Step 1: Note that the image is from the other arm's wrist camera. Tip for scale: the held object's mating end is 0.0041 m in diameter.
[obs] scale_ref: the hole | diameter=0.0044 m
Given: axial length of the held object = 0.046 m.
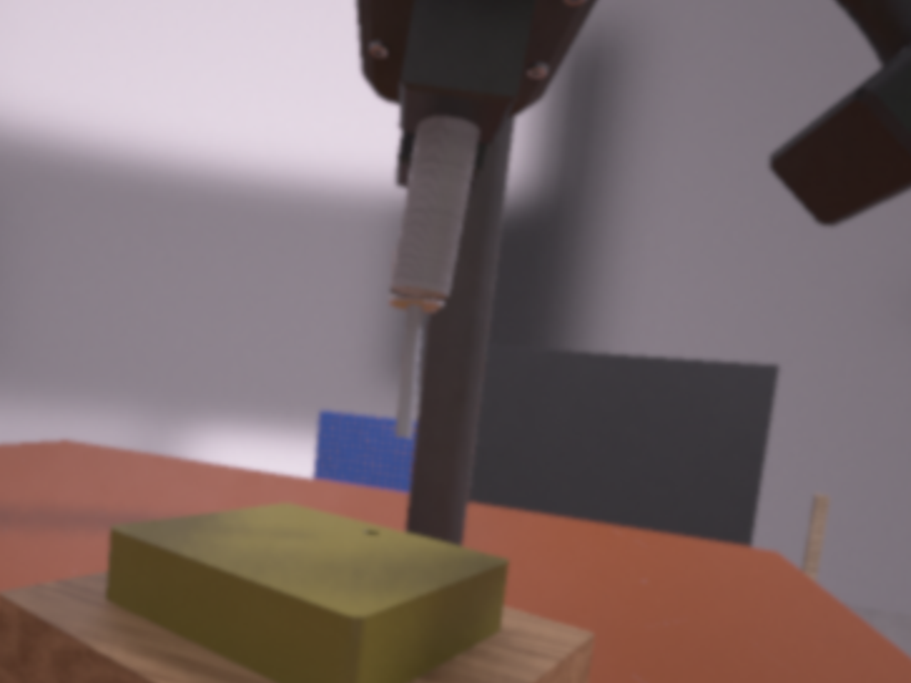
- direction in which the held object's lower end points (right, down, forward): [-0.09, 1.00, 0.01]
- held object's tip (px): (403, 437)
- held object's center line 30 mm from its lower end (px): (414, 314)
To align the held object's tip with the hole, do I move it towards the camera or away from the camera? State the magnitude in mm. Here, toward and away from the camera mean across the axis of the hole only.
Hard to tell from this view: somewhere between 5.0 mm towards and 7.0 mm away. A closer look or another angle would help.
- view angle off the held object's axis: 89.9°
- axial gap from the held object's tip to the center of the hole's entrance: 25.3 mm
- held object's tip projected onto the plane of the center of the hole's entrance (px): (392, 538)
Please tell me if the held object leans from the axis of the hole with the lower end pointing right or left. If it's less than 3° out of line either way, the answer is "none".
none
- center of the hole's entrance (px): (370, 532)
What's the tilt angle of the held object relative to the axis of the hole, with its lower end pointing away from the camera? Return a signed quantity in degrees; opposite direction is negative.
-4.1
